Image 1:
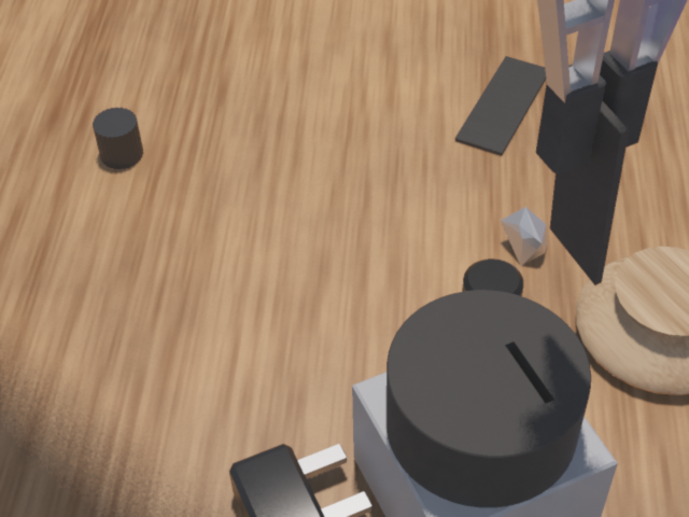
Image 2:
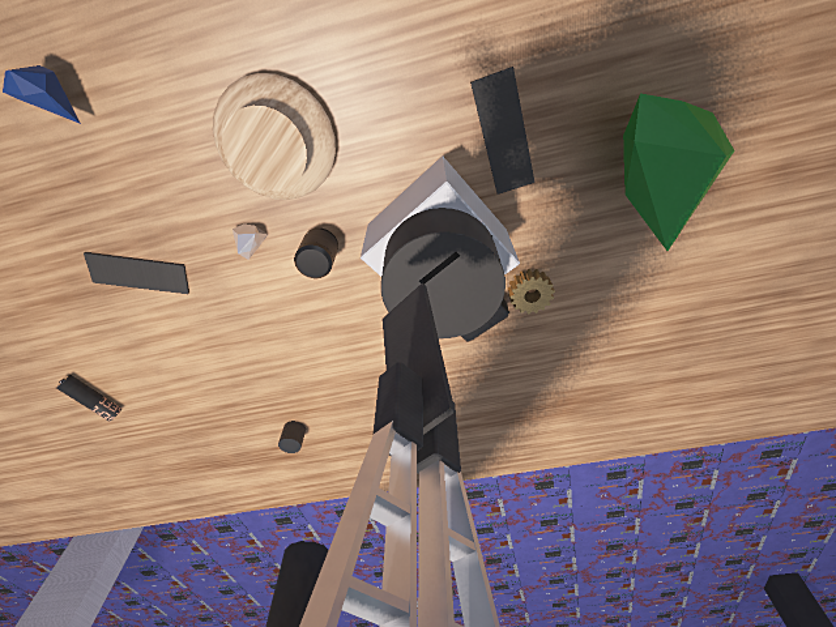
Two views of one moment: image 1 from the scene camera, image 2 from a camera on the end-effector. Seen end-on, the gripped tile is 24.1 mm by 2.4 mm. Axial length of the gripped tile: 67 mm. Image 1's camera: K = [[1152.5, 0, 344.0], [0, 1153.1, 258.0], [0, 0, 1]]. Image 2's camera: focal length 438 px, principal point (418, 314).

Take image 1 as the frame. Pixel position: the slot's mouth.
(529, 371)
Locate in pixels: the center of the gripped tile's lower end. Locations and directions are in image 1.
(575, 255)
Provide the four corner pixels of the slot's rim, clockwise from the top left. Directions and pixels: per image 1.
(504, 345), (513, 341), (554, 399), (545, 403)
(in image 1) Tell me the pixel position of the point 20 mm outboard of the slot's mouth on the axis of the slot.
(536, 333)
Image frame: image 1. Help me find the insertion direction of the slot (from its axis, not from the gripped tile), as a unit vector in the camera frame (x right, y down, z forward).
[0.02, 0.65, 0.76]
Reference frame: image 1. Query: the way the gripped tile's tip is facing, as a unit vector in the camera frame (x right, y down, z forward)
[0.08, 0.57, 0.82]
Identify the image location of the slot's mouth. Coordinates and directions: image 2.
(439, 268)
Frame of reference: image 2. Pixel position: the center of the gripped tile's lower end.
(403, 302)
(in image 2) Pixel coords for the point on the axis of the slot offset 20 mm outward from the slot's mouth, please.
(440, 289)
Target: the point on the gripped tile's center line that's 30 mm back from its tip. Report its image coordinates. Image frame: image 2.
(410, 349)
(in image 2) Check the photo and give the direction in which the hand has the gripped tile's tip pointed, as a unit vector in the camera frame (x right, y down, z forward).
[-0.11, -0.59, 0.80]
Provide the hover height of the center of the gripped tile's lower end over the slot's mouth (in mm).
40.1 mm
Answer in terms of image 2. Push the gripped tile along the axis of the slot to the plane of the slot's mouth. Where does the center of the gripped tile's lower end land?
(406, 257)
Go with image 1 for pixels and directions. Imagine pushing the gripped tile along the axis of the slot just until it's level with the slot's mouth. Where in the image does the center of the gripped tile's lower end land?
(558, 336)
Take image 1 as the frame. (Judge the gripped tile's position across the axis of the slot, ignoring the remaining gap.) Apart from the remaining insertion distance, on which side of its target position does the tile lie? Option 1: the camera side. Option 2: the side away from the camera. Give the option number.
2
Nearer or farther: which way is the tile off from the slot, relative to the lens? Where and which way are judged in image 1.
Farther
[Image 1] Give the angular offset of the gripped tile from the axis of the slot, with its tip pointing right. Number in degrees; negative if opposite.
+2.1
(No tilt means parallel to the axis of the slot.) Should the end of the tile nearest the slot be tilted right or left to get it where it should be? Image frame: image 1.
left
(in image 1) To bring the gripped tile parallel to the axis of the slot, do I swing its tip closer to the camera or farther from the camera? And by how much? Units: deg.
Closer, 6.3°
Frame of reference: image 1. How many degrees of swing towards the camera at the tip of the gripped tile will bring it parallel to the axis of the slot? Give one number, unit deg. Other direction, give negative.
+6.3
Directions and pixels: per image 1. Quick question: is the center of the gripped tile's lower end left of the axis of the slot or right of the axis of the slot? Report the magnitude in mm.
Right, 6.9 mm
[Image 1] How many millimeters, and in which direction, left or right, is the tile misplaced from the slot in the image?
6.9 mm, right
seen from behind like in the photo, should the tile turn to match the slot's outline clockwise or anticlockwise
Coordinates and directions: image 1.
clockwise
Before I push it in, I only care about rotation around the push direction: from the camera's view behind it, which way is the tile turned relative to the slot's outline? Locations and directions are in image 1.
Counterclockwise
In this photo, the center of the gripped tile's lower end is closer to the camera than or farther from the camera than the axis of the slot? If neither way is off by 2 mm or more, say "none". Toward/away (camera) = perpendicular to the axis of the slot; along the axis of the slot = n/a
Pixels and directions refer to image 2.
Closer
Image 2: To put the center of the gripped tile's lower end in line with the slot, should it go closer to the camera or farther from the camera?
Farther
